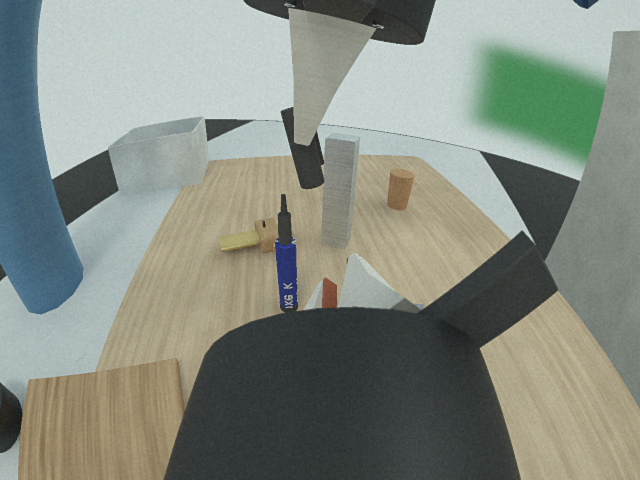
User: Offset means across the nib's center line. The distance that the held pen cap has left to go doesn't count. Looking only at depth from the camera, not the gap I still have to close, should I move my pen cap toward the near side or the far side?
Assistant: Toward the near side.
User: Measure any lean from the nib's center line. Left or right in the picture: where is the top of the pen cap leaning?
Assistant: Left
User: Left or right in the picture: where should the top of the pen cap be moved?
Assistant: Right
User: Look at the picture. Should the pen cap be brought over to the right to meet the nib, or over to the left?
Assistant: left
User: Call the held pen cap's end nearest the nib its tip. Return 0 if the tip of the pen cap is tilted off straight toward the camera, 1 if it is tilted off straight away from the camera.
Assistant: 0
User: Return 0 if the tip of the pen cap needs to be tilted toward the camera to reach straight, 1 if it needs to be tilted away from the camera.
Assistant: 1
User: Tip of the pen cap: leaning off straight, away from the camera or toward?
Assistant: Toward
